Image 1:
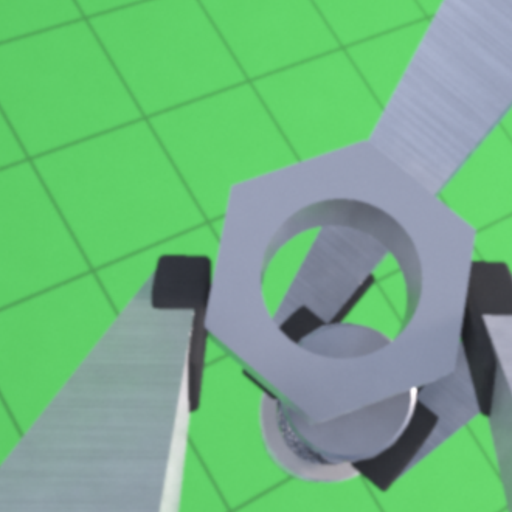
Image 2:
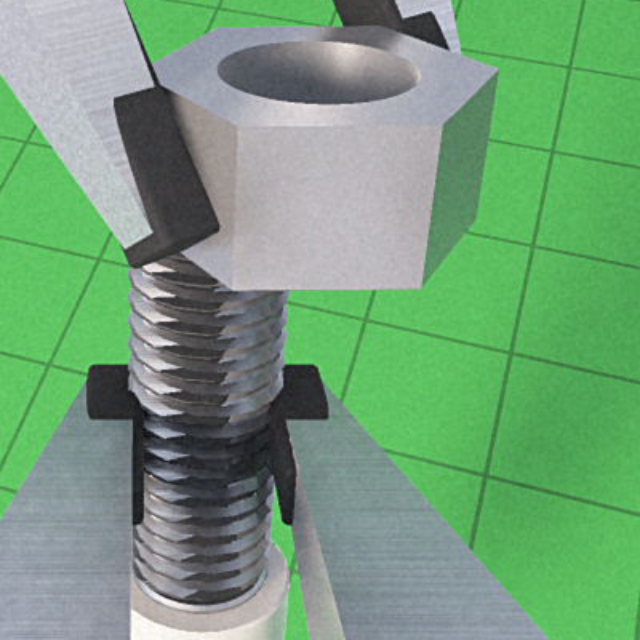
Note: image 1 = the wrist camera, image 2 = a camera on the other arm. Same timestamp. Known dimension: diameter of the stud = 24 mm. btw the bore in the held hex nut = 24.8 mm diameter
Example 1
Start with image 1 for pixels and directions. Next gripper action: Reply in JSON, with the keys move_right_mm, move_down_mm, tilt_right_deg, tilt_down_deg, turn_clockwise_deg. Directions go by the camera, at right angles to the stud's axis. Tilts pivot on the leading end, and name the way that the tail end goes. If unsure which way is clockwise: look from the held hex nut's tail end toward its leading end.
{"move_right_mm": 2.4, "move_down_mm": 15.7, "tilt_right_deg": 0, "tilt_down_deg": -1, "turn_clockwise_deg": 0}
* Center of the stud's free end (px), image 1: [348, 390]
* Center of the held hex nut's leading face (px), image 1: [334, 296]
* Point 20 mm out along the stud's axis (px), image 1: [357, 380]
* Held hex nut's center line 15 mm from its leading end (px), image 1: [339, 283]
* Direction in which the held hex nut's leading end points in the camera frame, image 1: [-0.05, 0.18, 0.98]
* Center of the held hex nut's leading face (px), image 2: [306, 222]
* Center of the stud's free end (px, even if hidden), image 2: [211, 201]
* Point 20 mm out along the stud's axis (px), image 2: [216, 60]
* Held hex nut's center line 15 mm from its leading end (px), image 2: [314, 112]
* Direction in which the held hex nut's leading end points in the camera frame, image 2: [0.01, 0.85, 0.52]
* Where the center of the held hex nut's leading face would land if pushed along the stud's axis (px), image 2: [305, 234]
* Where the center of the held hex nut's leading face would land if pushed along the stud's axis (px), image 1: [333, 298]
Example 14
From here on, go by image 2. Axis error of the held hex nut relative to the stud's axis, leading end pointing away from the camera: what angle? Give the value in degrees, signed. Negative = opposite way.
-1
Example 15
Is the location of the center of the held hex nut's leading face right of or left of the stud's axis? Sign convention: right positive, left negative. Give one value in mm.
13
